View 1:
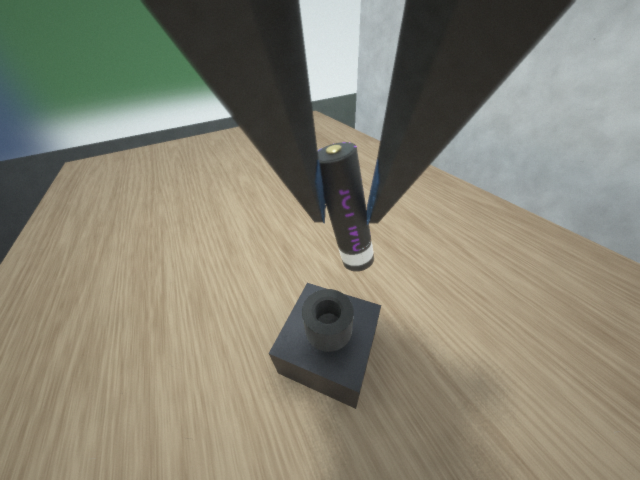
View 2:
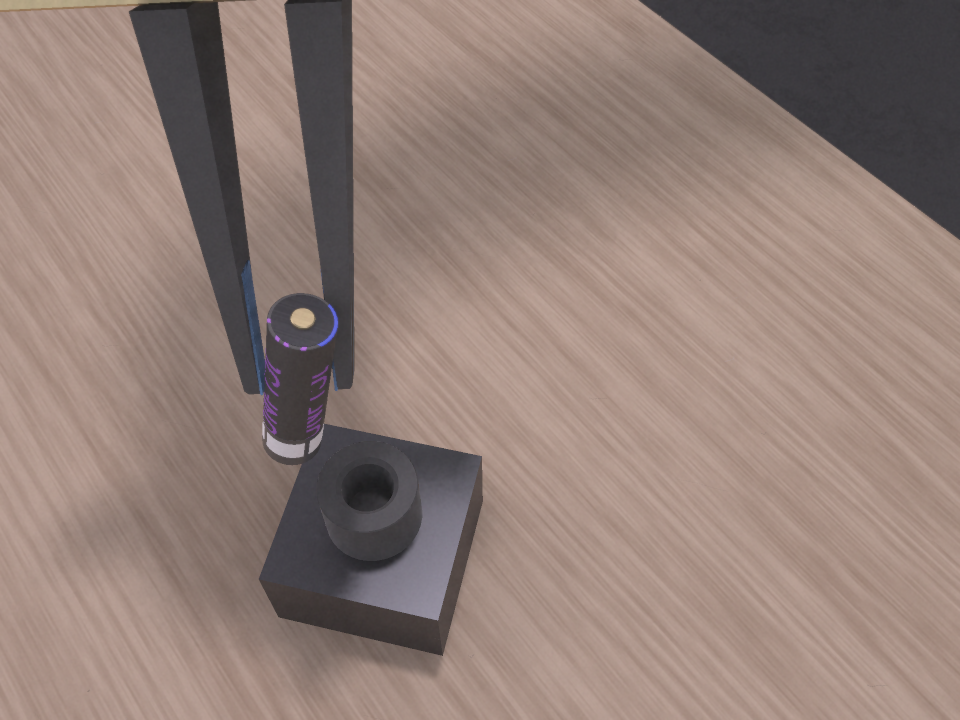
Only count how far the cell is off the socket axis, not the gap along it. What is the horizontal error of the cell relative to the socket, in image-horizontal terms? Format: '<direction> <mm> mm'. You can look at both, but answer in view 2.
left 19.6 mm

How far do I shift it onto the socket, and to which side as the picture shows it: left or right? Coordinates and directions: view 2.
19.6 mm to the right

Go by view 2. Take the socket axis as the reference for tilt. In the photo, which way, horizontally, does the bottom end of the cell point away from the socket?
Left

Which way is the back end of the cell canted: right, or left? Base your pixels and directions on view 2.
It's canted right.

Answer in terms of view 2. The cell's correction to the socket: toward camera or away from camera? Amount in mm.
Away from camera, 0.9 mm.

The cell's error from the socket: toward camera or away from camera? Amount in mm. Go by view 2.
Toward camera, 0.9 mm.
